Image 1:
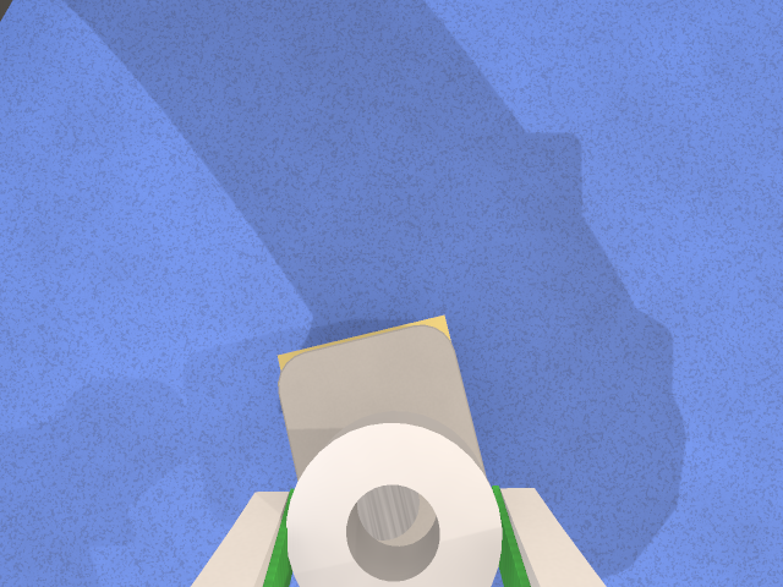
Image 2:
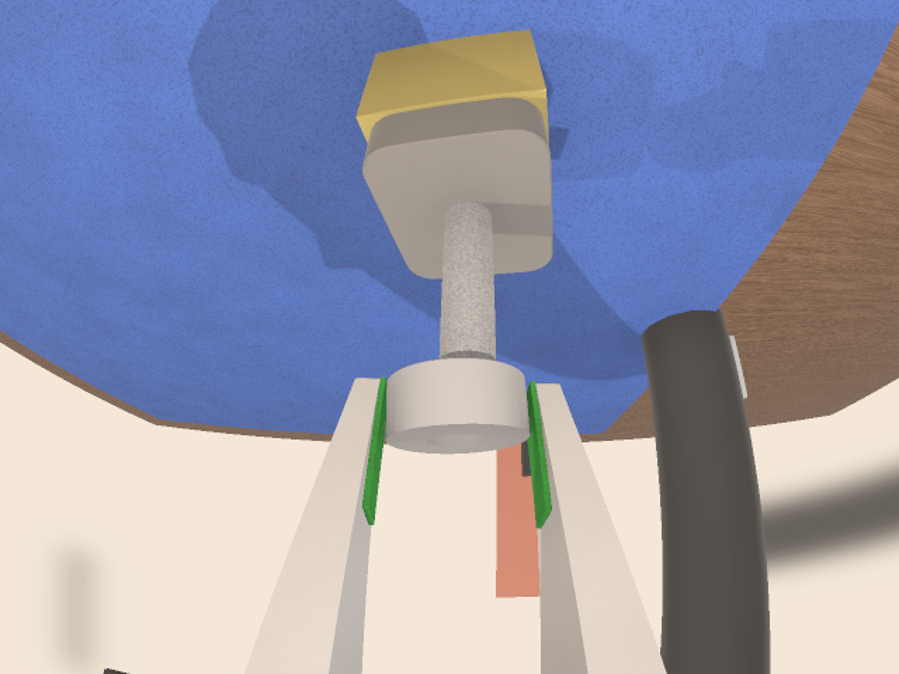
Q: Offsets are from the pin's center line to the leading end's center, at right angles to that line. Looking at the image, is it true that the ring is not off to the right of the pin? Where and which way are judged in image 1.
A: No
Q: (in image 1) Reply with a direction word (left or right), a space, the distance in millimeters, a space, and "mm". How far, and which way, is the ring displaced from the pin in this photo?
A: right 2.9 mm
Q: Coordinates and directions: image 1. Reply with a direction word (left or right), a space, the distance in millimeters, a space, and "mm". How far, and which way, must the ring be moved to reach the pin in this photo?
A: left 2.9 mm
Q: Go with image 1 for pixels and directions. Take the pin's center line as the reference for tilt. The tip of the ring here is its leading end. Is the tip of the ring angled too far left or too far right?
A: Too far right
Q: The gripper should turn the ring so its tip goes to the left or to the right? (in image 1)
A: So the tip goes to the left.
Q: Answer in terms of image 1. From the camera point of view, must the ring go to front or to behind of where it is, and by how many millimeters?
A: To behind, 1.3 mm
